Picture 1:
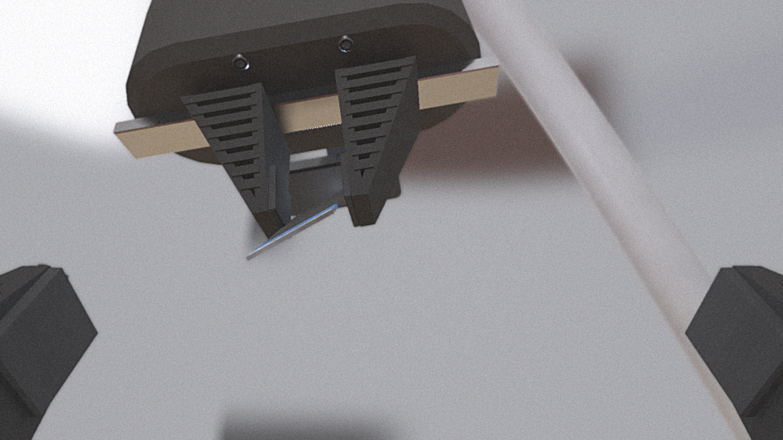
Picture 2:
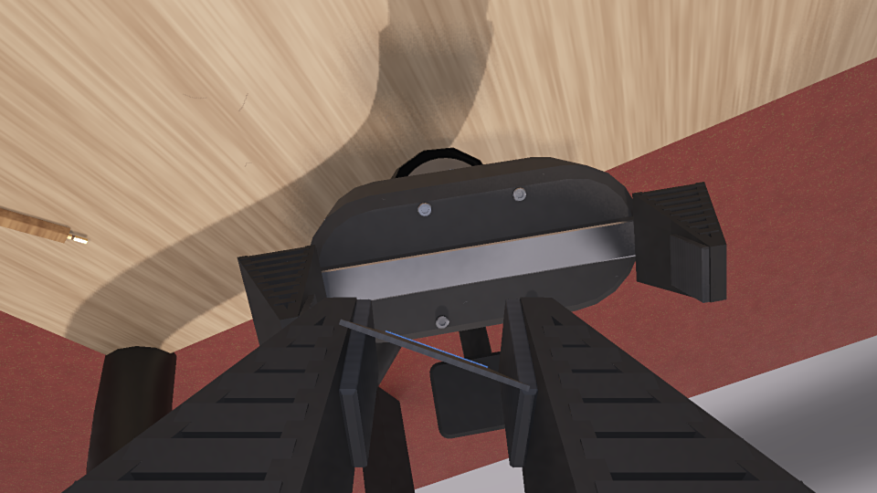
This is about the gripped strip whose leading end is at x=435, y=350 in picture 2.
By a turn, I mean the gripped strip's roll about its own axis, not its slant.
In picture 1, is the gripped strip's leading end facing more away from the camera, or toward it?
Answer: Toward
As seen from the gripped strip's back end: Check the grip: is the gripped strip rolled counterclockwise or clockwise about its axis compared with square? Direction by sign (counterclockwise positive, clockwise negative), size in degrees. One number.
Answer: -19
